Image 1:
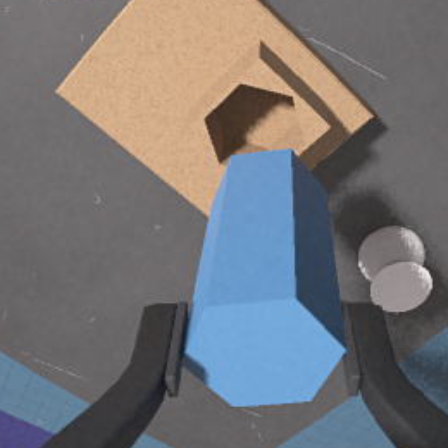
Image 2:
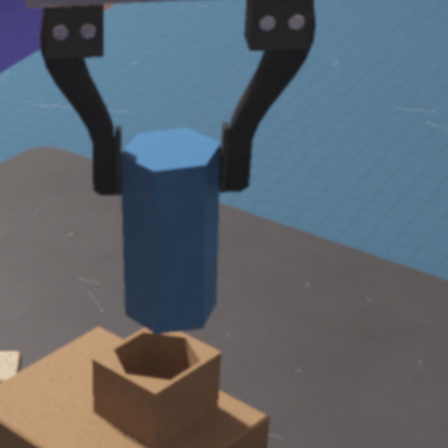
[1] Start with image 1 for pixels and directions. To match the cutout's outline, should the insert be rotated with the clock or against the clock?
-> with
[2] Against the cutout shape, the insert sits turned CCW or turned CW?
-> CCW
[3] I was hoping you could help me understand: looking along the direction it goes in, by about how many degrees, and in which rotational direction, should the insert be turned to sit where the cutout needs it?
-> 23.4° clockwise
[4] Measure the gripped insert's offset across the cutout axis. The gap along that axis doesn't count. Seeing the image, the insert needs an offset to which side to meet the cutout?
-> The left
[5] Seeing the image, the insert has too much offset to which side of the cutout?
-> The right
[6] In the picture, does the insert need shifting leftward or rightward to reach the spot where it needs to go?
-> It needs shifting leftward.
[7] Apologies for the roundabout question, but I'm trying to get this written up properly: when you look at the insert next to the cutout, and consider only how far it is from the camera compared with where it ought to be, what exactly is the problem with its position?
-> It's too far from the camera
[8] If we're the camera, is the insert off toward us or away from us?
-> away from us
